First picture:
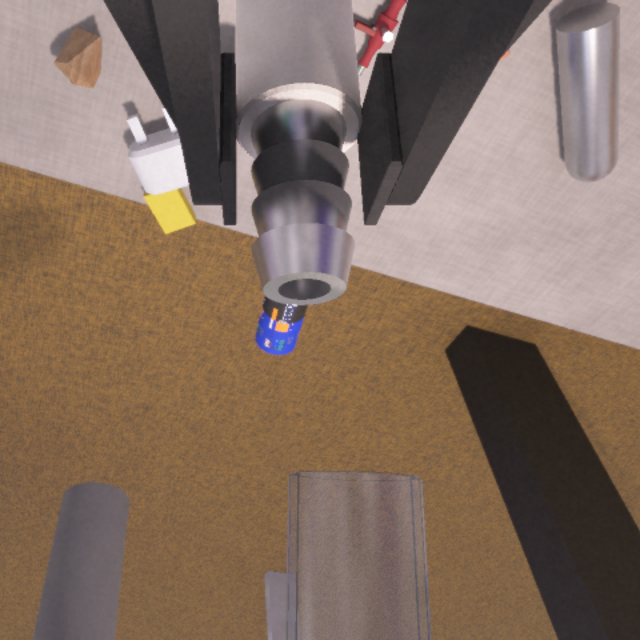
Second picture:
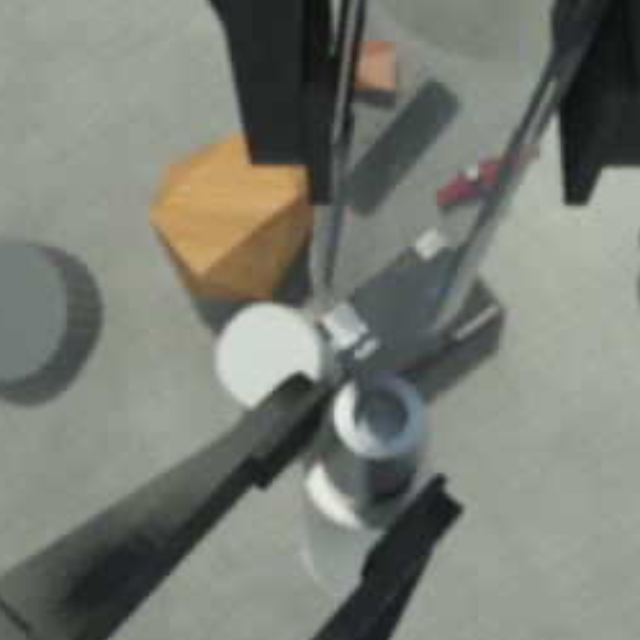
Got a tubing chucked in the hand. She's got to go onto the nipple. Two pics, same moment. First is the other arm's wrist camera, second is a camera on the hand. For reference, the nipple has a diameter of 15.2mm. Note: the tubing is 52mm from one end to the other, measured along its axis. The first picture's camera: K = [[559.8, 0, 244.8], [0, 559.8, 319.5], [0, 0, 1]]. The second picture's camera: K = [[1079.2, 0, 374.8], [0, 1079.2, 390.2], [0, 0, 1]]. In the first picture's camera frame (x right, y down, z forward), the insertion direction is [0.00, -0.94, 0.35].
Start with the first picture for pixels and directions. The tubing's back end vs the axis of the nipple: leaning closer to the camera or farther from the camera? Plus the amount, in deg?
0 degrees
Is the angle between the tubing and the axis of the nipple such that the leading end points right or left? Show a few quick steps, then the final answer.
Leading end at (353, 476)
10 mm back along its center line: (355, 553)
If it were straight, that would be at (358, 553)
The difference has a component of 3.6 px left
At about 7.62 px/mm, that's 3.6 / 7.62 = 0.5 mm
Its back end leans asin(0.5 / 10) = 3° that way, so its leading end points right
Answer: Right
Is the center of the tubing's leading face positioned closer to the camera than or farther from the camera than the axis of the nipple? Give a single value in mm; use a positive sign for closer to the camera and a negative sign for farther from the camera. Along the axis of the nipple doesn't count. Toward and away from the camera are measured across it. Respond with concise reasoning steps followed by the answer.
The first picture: leading end at (353, 476), nipple at (304, 289)
The second picture: leading end at (389, 269), nipple at (379, 415)
Let g be the gap along the axis, d the offset away from the first picture's camera, and s the offset to the right in the first picture
s ≈ 5.5 mm
In the first picture it looks 26.3 mm out along the axis: 0.92 g + 0.39 d - 0.01 s = 26.3
In the second picture it looks 16.4 mm out along the axis: 0.3 g + 0.9 d + 0.33 s = 16.4
Solving: g = 25.4 mm, d = 7.8 mm
Answer: -7.8
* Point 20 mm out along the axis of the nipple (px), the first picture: (310, 430)
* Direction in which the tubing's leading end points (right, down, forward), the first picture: [0.05, -0.94, 0.33]
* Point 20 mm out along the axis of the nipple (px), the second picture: (391, 365)
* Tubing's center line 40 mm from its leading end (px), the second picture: (448, 66)
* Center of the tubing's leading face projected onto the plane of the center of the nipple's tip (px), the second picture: (376, 347)
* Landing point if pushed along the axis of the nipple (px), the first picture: (342, 307)
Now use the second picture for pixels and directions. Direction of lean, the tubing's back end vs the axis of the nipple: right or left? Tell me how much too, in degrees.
Right, 3 degrees
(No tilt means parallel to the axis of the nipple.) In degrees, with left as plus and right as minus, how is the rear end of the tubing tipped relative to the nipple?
-3°
